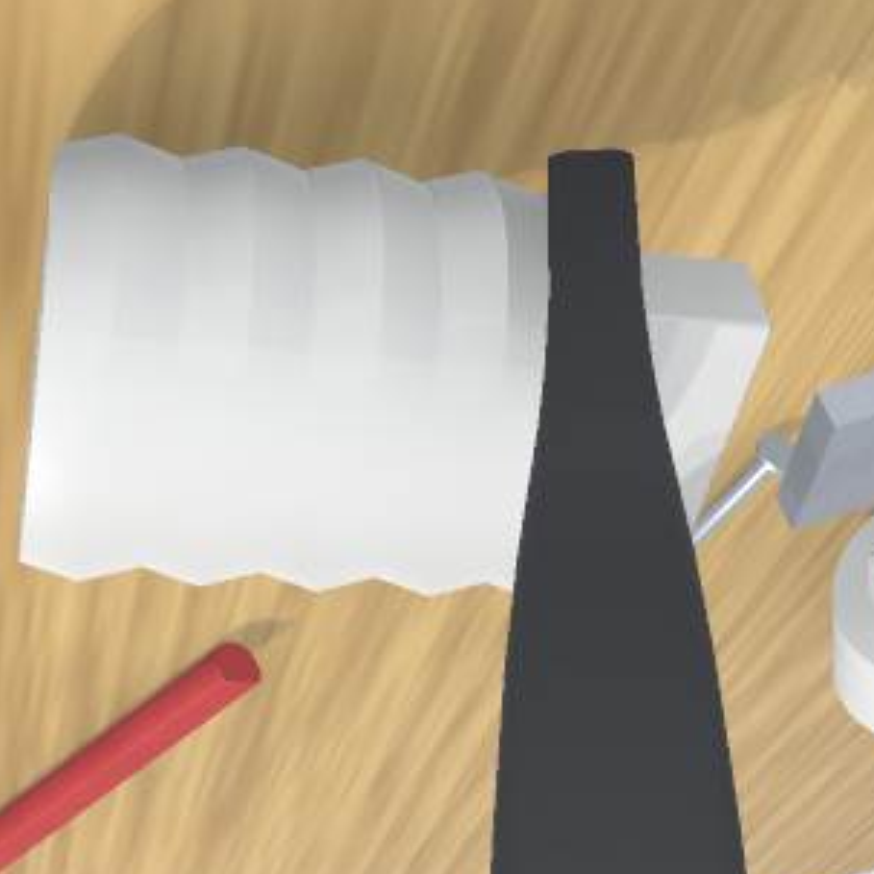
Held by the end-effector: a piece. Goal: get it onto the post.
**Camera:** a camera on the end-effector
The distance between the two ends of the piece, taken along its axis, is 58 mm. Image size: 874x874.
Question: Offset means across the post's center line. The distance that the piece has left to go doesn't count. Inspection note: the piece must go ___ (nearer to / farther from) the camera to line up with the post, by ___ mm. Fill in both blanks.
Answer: Nearer to, 3.0 mm
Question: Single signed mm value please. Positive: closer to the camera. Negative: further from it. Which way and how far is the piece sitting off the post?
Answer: -3.0
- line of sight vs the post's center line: 70°
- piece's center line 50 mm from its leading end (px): [140, 363]
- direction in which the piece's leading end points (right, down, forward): [0.96, 0.08, 0.25]
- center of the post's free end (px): [803, 464]
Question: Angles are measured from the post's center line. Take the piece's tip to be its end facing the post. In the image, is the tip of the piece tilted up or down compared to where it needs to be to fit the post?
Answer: down
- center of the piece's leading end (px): [716, 406]
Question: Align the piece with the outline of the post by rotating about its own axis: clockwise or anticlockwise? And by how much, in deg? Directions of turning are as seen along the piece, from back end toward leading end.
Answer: clockwise, 18°
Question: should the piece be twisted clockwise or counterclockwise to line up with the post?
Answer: clockwise
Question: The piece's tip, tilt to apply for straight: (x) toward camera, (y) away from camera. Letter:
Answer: x
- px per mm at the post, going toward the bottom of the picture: 11.7
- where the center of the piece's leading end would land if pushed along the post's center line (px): [766, 390]
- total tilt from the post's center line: 21°
